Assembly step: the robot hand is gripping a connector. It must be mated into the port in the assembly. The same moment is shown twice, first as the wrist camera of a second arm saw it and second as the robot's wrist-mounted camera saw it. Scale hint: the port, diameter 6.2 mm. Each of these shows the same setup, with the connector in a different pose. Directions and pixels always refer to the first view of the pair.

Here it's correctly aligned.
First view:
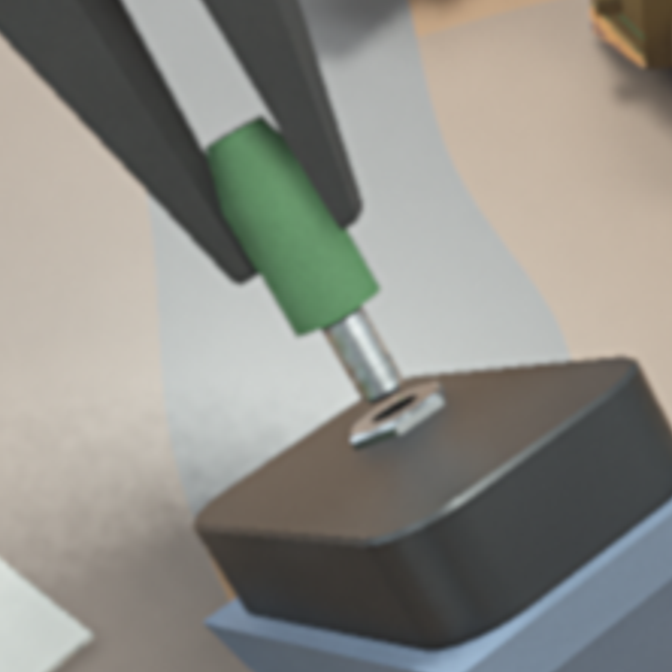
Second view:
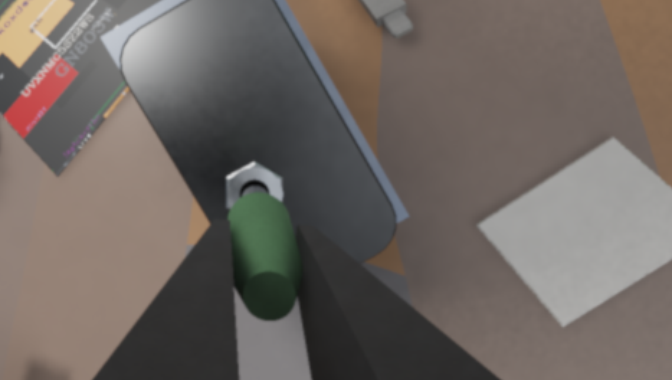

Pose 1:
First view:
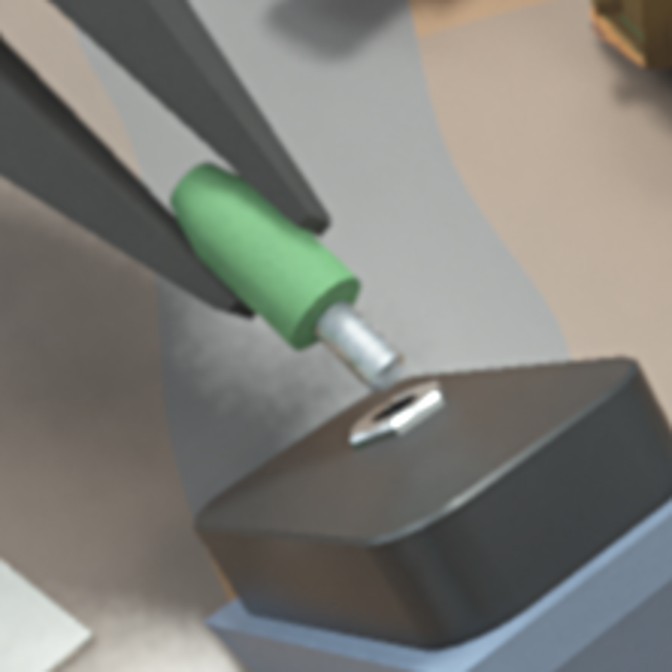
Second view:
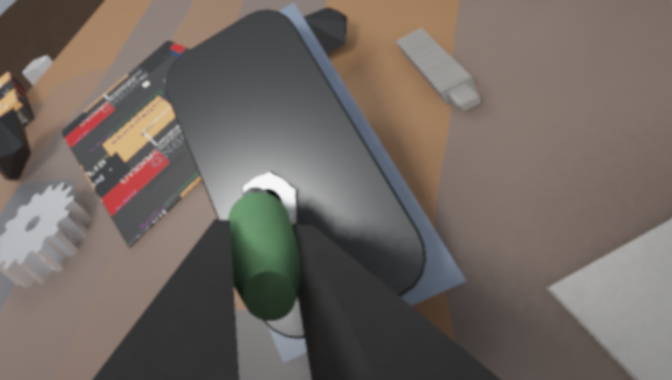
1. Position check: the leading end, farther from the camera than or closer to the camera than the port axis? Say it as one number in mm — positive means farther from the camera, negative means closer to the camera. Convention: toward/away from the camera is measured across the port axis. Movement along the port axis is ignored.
-1
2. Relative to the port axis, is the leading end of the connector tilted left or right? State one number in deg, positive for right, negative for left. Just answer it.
16
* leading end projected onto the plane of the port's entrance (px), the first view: (407, 403)

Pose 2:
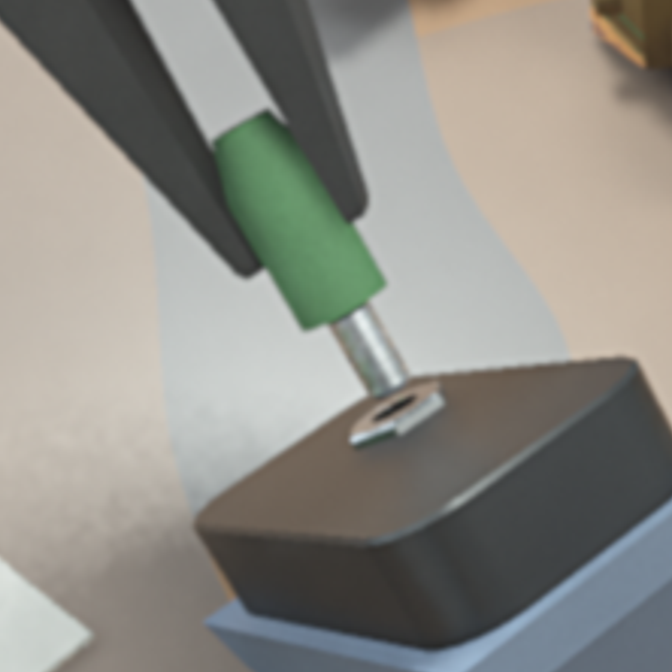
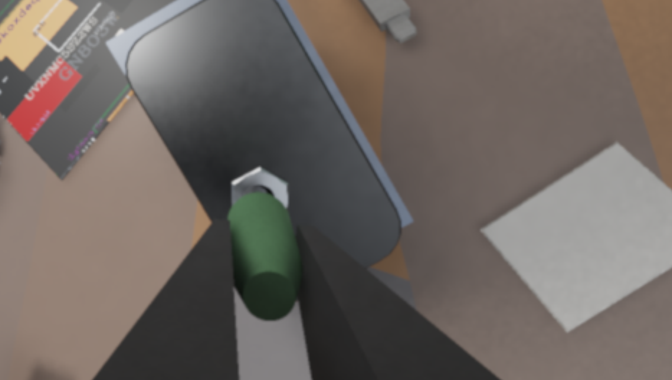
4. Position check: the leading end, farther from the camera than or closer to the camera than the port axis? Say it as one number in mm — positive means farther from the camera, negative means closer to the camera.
-1
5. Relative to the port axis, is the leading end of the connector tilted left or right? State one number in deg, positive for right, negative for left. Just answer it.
0
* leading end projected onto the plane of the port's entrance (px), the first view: (402, 407)

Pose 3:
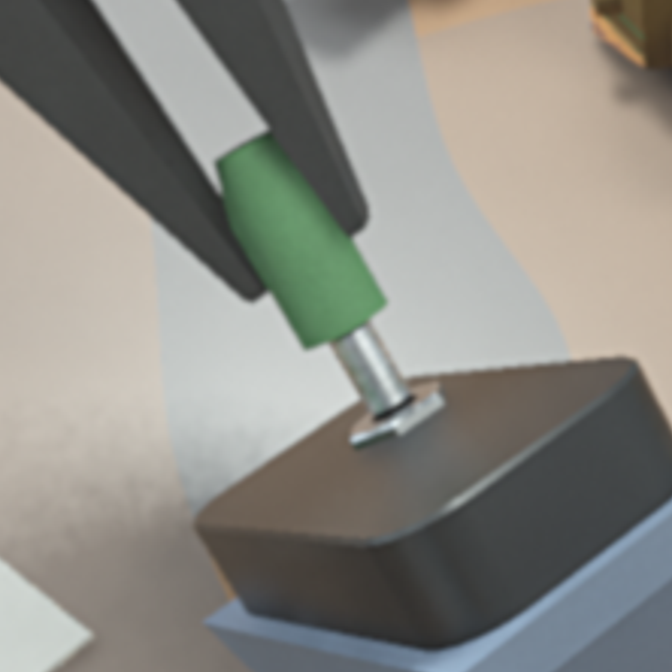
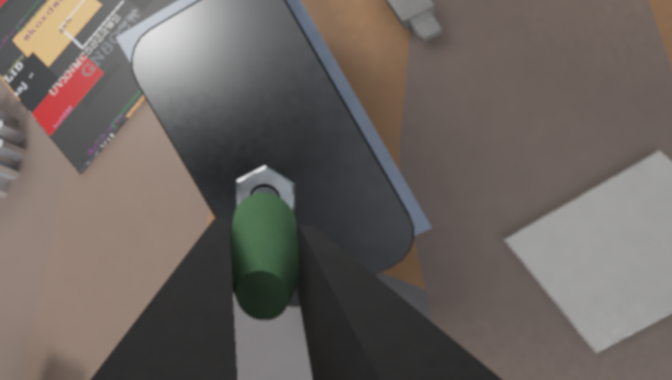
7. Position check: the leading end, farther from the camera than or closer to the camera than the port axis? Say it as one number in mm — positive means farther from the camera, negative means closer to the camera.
0
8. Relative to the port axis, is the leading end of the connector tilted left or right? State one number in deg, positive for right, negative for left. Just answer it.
0
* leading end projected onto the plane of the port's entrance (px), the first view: (393, 409)

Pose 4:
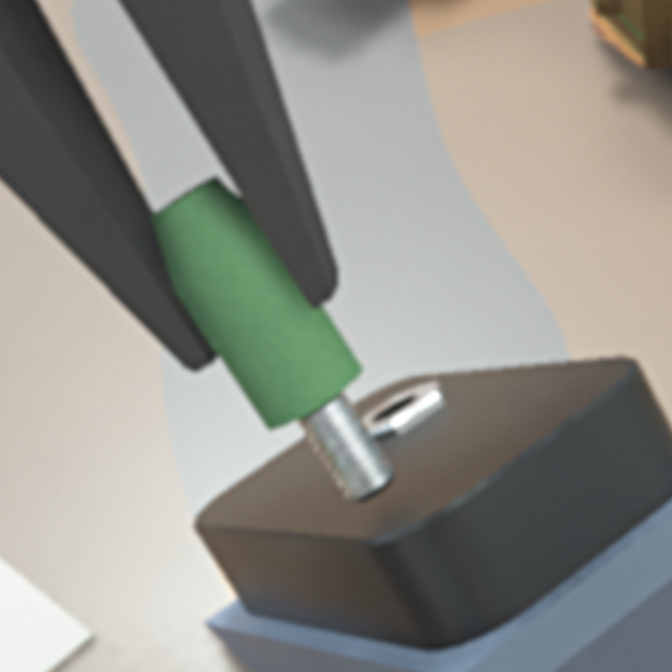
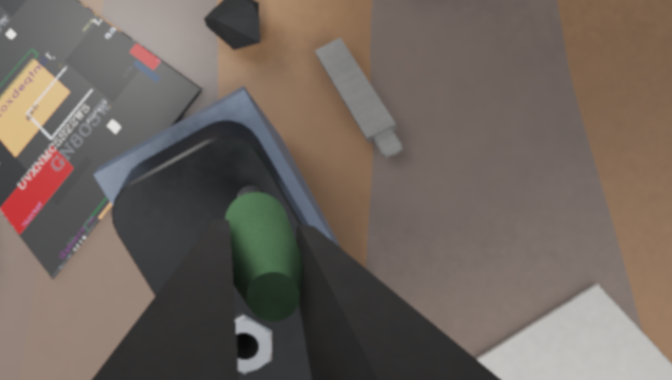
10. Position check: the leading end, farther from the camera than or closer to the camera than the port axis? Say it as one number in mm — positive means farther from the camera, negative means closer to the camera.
-32
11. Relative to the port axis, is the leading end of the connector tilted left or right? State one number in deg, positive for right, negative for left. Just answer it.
2
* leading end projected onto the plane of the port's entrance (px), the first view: (376, 493)
